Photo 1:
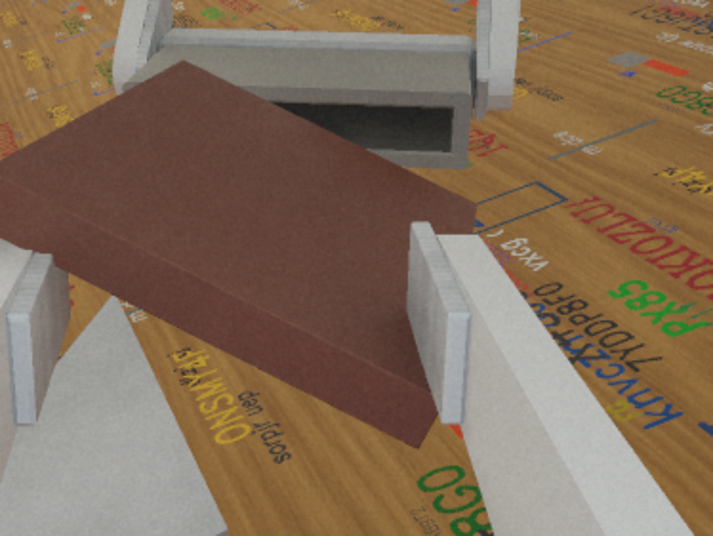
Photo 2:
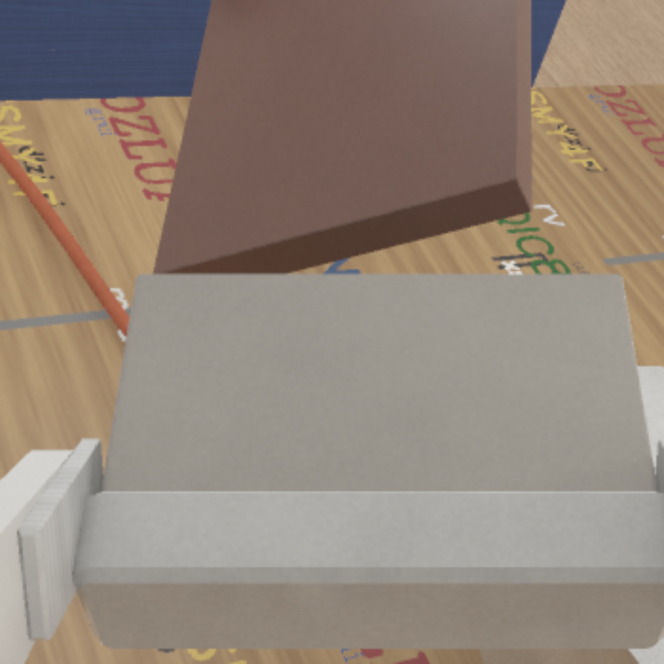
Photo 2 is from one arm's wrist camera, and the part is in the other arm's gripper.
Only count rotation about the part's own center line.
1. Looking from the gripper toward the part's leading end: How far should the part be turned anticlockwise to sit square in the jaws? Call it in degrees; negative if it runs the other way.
24

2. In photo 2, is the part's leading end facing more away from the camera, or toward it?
toward
